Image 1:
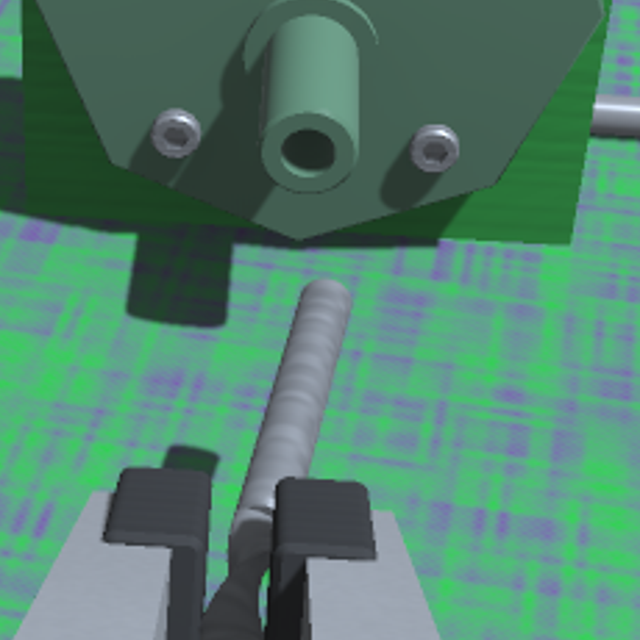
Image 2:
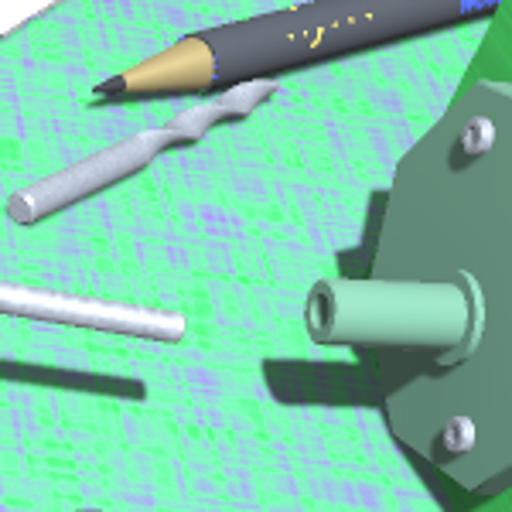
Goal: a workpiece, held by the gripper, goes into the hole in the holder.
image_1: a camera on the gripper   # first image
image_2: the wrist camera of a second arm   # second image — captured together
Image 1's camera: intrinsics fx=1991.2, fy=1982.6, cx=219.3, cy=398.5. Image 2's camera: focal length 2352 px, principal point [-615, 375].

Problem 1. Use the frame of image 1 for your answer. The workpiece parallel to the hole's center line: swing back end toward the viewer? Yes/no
no
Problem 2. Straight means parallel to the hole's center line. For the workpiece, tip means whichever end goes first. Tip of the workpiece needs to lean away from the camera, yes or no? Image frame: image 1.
No
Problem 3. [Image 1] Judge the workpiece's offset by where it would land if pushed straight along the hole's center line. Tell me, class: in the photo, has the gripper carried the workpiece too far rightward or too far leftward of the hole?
It has carried it too far rightward.
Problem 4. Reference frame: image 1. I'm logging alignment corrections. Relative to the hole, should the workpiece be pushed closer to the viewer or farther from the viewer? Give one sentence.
It should be pushed closer to the viewer.
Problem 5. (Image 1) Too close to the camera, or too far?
Too far.
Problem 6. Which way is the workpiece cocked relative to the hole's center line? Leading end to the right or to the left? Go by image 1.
right
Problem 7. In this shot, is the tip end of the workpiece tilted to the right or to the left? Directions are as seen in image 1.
It's tilted to the right.
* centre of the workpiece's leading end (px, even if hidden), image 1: [326, 298]
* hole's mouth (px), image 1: [308, 153]
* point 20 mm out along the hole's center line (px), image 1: [303, 277]
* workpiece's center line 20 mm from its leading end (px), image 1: [288, 435]
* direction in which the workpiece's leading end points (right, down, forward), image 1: [0.19, -0.55, 0.81]
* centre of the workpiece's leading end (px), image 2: [180, 328]
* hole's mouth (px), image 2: [319, 311]
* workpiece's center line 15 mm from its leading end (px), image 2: [71, 309]
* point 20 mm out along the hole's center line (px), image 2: [177, 305]
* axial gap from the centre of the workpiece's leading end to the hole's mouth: 19.4 mm
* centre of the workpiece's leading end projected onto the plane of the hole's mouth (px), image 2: [318, 334]
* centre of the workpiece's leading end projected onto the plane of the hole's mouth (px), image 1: [328, 177]
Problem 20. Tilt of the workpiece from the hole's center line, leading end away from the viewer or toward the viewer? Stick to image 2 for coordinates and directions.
toward
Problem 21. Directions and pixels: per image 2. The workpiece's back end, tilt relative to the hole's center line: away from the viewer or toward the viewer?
away
